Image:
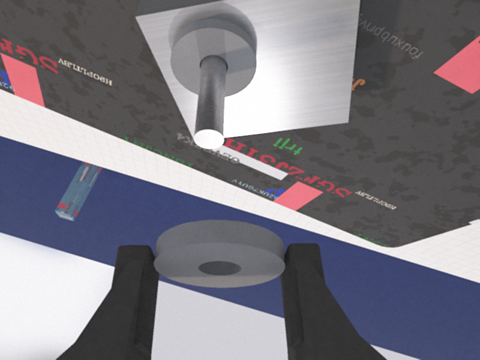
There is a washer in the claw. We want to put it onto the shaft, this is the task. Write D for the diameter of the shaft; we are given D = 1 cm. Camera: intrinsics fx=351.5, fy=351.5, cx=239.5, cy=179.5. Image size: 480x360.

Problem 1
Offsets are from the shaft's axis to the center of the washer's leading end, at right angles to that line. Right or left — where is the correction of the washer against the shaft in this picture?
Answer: Left
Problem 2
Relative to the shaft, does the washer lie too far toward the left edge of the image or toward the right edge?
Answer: It lies too far toward the right edge.
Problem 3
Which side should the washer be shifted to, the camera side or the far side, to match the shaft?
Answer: The far side, 3.4 mm.
